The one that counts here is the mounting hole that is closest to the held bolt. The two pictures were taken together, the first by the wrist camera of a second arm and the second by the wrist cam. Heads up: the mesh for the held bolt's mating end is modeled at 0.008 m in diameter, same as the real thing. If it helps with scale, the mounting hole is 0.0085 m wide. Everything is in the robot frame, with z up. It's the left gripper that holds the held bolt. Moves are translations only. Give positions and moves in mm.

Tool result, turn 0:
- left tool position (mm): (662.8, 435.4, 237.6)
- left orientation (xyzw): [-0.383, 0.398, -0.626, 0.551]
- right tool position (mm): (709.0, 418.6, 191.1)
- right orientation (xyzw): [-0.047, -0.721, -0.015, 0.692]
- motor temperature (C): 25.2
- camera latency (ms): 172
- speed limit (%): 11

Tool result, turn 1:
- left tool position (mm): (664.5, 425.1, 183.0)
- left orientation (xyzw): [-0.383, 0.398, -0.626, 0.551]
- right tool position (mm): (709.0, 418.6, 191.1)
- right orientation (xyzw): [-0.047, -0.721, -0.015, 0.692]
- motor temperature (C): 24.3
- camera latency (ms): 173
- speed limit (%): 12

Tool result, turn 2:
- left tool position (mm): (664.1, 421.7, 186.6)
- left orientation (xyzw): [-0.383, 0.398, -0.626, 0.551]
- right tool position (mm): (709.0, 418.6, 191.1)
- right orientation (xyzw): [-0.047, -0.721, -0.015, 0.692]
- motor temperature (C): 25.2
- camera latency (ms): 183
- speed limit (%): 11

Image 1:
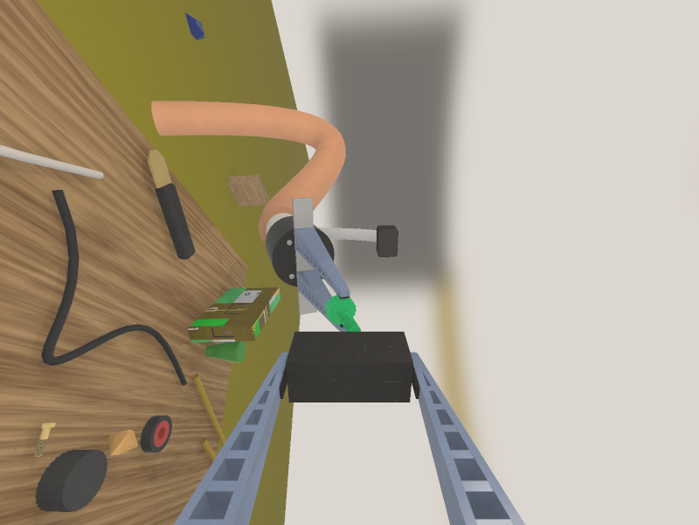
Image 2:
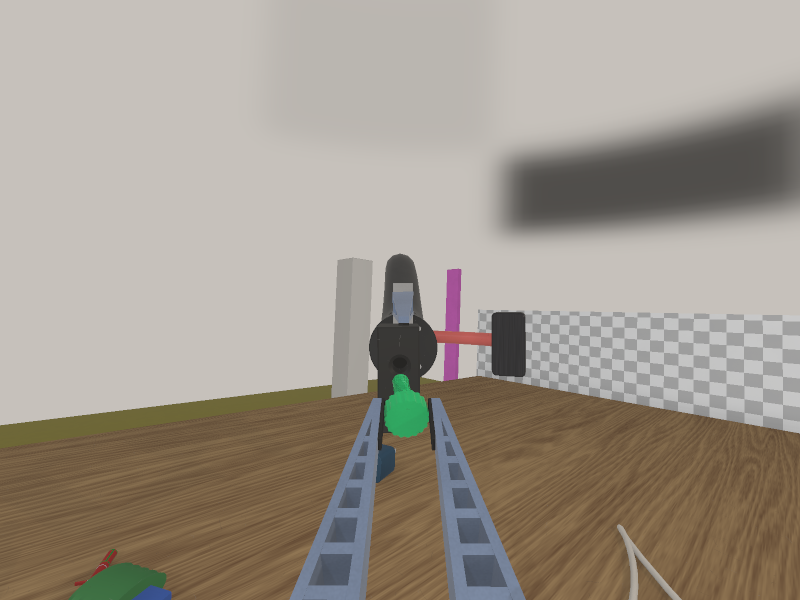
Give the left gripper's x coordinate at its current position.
664.1
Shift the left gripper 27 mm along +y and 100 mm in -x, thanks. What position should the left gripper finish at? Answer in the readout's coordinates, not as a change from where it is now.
(564.1, 448.7, 186.6)
